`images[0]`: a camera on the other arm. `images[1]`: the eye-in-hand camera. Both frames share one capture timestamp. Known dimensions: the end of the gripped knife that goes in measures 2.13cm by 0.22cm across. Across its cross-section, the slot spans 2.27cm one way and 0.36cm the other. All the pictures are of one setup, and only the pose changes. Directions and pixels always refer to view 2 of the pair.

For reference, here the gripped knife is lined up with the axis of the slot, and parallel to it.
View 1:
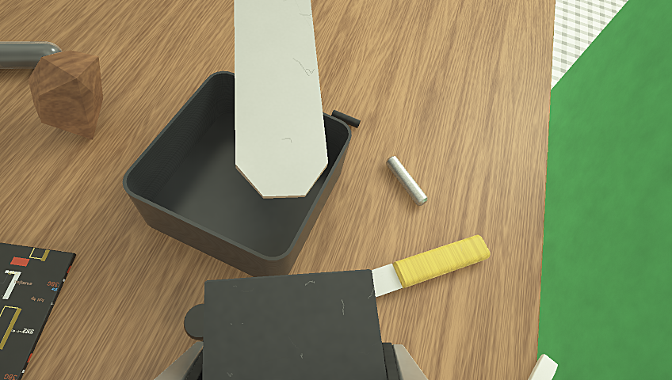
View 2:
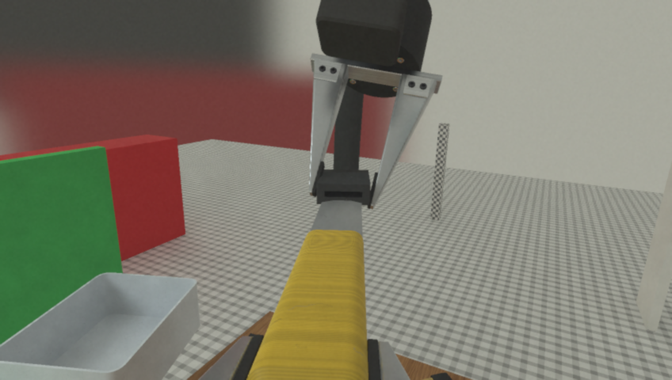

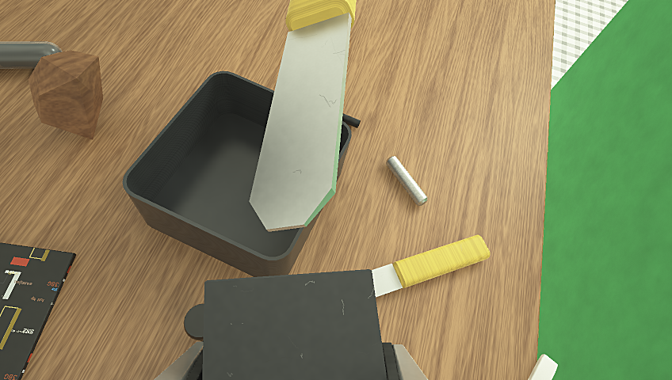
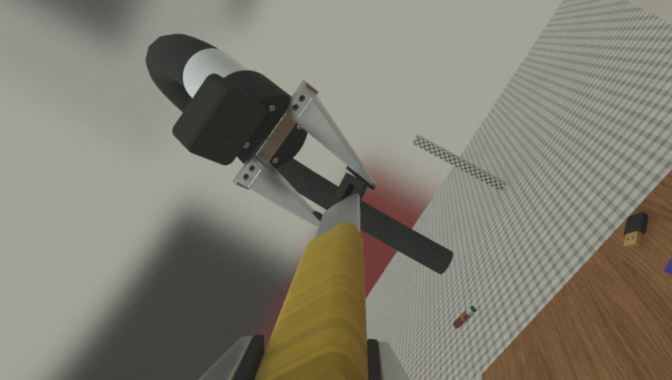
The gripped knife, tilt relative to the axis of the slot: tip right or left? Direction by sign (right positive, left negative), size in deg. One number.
-2

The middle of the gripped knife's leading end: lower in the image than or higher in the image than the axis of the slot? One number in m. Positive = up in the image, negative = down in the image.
-0.0001

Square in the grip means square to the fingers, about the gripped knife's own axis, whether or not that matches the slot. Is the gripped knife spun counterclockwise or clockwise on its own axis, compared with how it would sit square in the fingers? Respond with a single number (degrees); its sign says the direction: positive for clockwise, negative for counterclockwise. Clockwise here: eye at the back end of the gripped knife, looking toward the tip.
-32

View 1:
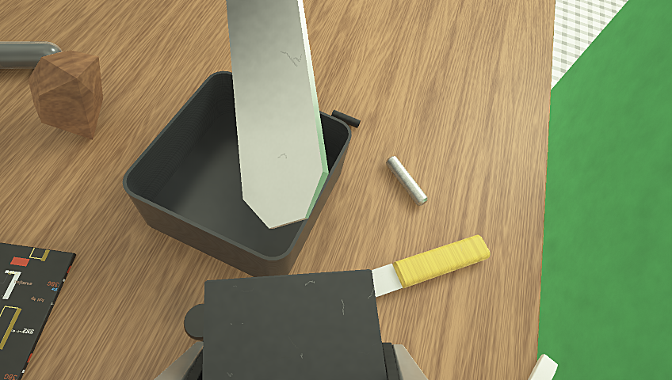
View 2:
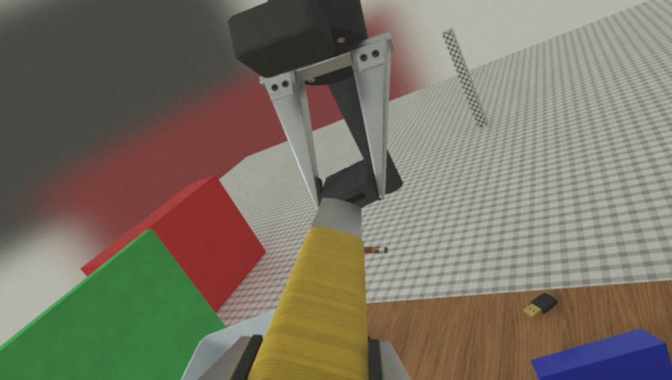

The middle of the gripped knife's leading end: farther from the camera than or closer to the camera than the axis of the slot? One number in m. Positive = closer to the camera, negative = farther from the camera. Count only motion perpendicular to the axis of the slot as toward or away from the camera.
0.0044

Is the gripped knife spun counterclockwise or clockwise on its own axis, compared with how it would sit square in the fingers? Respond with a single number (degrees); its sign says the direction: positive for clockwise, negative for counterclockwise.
14
